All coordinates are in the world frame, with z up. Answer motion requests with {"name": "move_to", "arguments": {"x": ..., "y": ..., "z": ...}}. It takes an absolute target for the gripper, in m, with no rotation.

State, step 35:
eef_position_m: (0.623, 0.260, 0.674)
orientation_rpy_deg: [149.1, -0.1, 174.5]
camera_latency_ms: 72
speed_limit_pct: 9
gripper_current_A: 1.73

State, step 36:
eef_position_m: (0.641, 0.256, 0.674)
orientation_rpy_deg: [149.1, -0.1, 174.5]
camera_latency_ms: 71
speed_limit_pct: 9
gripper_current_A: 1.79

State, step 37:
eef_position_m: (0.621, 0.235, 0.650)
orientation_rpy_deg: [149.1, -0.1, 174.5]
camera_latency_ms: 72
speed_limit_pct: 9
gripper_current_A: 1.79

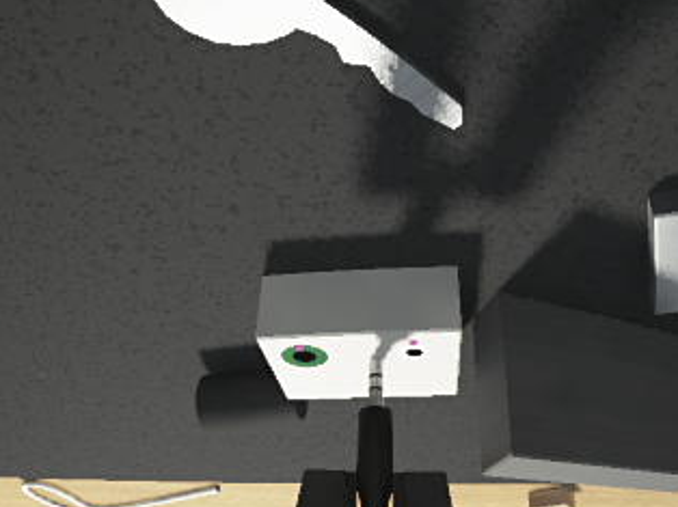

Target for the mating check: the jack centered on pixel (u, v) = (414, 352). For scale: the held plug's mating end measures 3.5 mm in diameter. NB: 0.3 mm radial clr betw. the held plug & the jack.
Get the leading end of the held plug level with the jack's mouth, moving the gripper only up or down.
{"name": "move_to", "arguments": {"x": 0.621, "y": 0.235, "z": 0.650}}

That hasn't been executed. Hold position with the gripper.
{"name": "move_to", "arguments": {"x": 0.621, "y": 0.235, "z": 0.650}}
